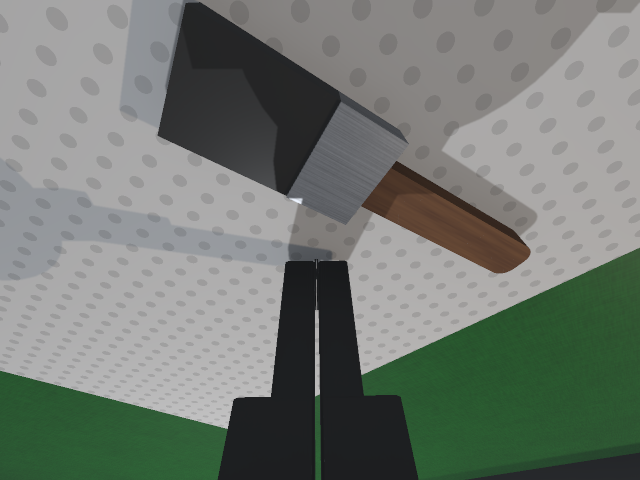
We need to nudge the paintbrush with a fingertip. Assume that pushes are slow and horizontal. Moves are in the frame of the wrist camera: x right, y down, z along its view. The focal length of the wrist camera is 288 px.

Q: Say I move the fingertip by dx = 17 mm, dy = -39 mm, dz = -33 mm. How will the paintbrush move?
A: It slides along with almost no turn.

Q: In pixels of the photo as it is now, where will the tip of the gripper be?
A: [361, 169]

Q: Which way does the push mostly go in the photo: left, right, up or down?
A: up

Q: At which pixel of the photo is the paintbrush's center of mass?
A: [361, 173]

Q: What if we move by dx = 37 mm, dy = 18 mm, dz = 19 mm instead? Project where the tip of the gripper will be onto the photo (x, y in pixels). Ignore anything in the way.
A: [383, 295]

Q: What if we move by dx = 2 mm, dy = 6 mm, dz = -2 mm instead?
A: [321, 279]
